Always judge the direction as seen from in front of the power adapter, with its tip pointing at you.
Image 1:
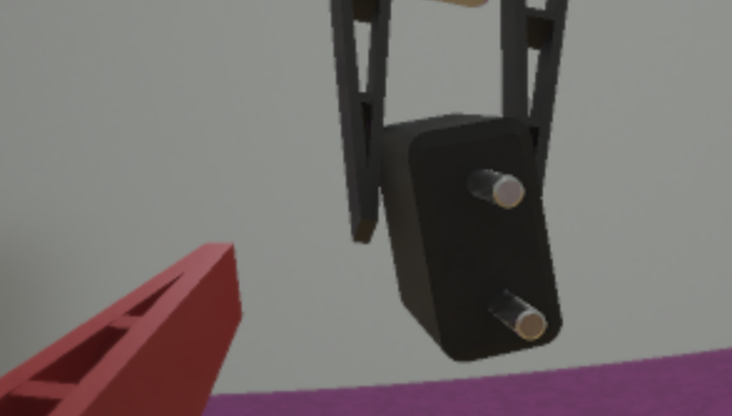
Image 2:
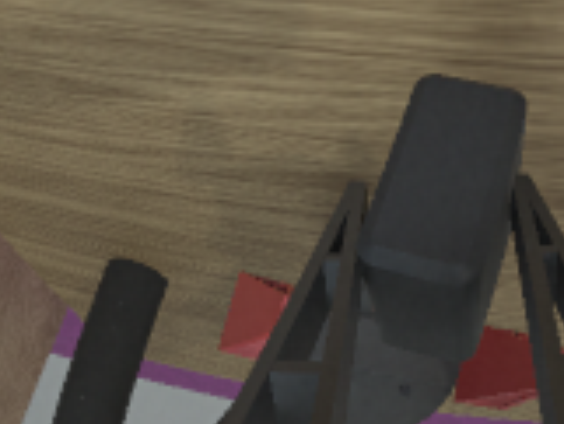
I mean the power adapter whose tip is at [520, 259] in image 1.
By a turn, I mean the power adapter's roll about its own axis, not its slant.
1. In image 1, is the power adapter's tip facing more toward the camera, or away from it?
Toward
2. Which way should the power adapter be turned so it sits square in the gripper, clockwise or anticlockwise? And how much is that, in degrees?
Clockwise, 17°
